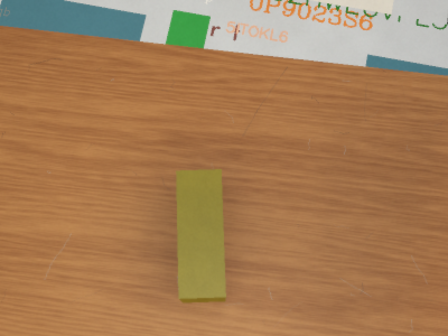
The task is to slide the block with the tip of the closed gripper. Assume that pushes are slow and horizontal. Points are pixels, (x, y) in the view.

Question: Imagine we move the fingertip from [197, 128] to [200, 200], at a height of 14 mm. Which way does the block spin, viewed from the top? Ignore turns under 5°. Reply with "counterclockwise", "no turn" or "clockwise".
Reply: no turn
